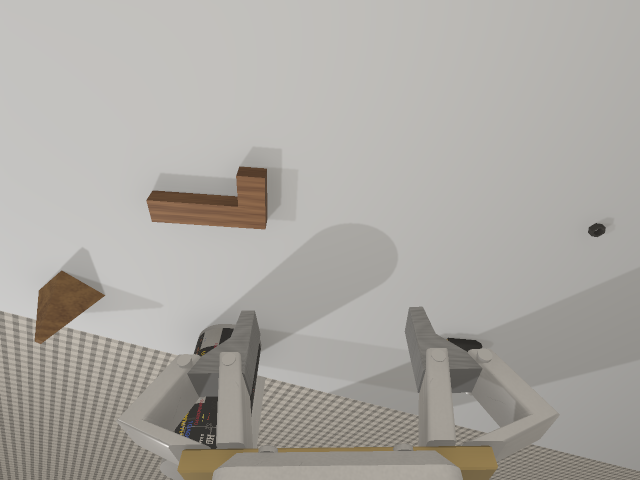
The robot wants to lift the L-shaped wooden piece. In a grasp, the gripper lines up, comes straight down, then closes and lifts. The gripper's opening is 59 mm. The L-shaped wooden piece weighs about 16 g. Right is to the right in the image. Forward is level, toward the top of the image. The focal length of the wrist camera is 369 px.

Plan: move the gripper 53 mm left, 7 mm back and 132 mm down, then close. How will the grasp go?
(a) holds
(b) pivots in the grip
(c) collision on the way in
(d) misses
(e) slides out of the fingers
a
